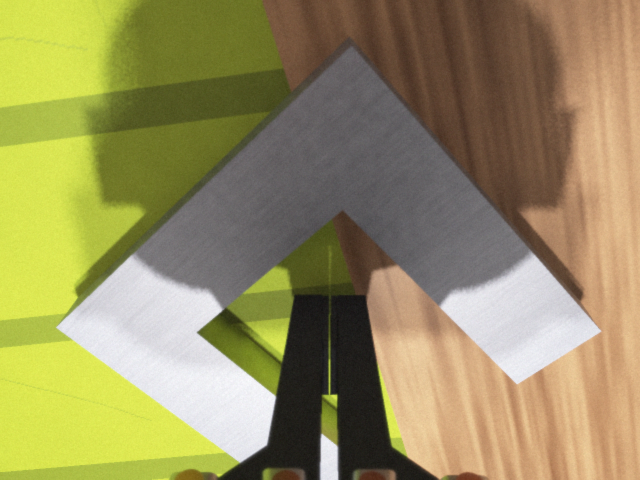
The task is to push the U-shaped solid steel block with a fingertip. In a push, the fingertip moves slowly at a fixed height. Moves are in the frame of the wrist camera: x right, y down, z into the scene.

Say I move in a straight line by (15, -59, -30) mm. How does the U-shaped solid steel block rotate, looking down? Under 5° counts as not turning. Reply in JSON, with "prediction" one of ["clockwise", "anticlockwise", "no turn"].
{"prediction": "anticlockwise"}

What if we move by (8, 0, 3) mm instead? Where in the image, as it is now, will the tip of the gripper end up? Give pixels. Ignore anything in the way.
(361, 318)
